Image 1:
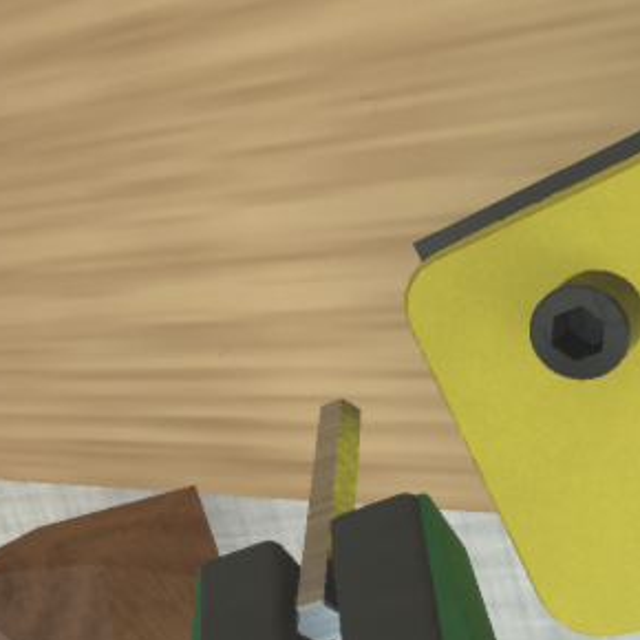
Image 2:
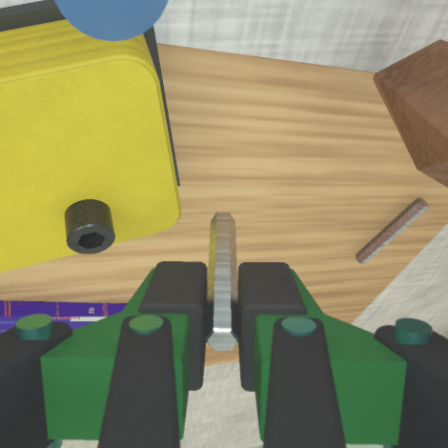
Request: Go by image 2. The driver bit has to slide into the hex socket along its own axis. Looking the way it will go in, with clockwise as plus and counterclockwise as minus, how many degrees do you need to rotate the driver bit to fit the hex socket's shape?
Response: -5.5°
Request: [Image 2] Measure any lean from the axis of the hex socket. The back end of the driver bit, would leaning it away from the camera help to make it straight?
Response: Yes
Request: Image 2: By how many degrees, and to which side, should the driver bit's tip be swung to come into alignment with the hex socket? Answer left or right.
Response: 14.4 degrees, left
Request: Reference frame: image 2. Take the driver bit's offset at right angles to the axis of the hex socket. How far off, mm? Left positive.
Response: -33.5 mm
